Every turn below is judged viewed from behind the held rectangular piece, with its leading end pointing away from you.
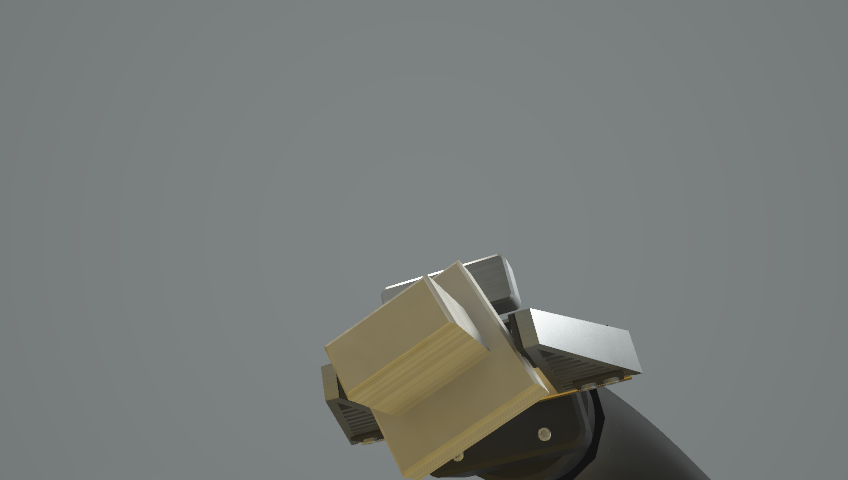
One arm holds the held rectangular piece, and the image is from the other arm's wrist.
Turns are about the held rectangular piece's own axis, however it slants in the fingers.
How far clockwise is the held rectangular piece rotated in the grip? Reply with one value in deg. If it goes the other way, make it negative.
18.8
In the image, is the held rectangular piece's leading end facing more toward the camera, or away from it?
toward
